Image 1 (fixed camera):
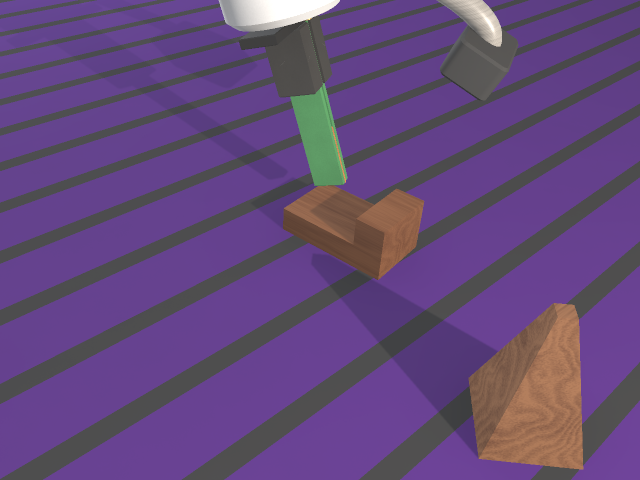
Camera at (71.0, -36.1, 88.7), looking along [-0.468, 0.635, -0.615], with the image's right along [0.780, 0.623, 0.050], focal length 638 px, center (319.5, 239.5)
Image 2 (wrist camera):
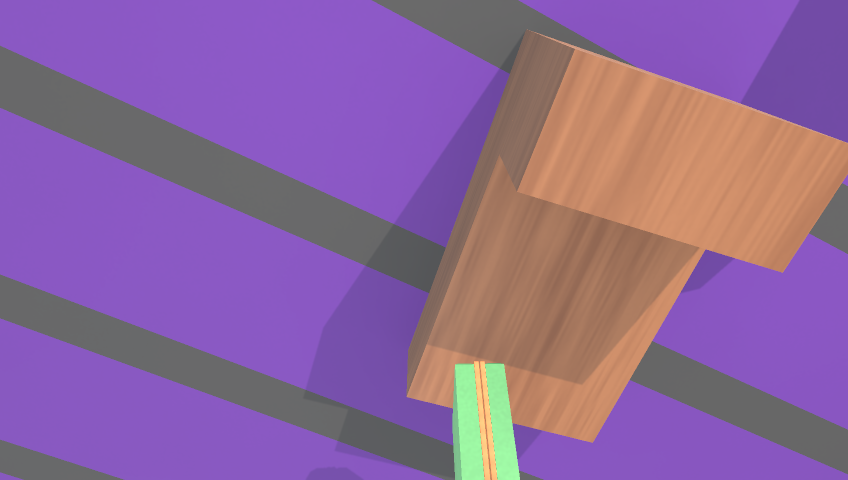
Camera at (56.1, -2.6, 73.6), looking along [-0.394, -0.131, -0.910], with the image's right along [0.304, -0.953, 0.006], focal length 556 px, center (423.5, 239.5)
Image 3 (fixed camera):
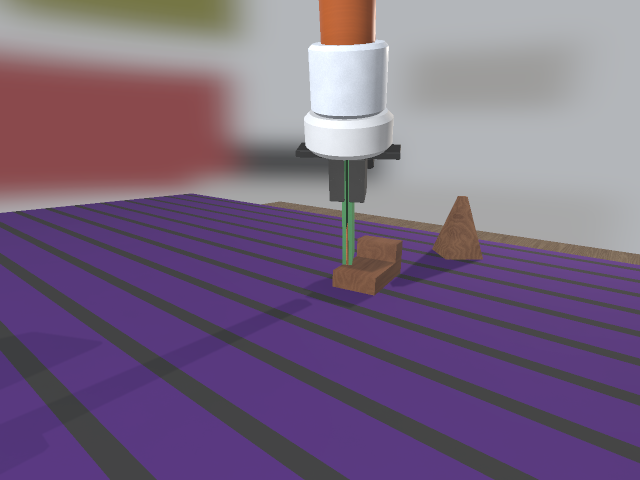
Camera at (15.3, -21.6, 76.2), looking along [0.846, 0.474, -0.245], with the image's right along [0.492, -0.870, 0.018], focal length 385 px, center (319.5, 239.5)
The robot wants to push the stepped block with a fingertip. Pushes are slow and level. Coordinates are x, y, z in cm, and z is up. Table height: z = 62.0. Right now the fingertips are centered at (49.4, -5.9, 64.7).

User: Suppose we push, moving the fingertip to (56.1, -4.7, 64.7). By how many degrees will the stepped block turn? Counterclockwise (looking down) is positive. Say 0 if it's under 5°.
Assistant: -29

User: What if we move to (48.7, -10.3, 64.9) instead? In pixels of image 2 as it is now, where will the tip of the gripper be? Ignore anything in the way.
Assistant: (660, 470)

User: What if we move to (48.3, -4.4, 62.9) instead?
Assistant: (391, 361)
